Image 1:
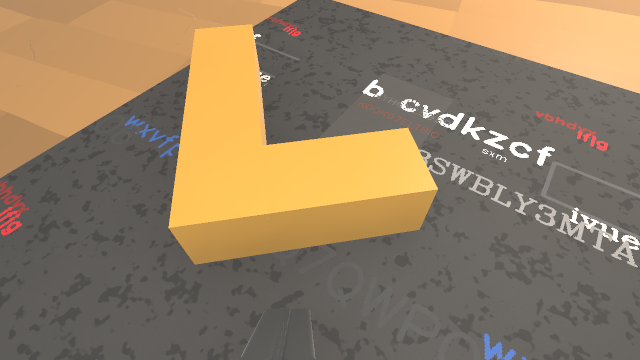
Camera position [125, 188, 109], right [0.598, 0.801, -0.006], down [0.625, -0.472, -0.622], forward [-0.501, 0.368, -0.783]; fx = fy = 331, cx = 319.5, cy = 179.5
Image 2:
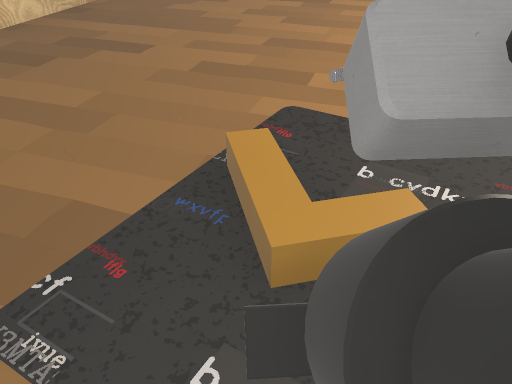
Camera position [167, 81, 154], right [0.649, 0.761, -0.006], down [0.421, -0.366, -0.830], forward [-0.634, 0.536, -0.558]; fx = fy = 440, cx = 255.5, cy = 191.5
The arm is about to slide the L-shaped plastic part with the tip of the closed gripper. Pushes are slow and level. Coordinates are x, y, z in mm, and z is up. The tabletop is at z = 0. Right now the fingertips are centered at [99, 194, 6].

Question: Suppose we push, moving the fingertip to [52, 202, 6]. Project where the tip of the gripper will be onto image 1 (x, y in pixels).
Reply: [235, 210]

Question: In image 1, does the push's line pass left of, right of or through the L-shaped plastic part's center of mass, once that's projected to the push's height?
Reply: Left of it

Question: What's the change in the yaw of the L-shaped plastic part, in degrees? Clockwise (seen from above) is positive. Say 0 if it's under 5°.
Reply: 10
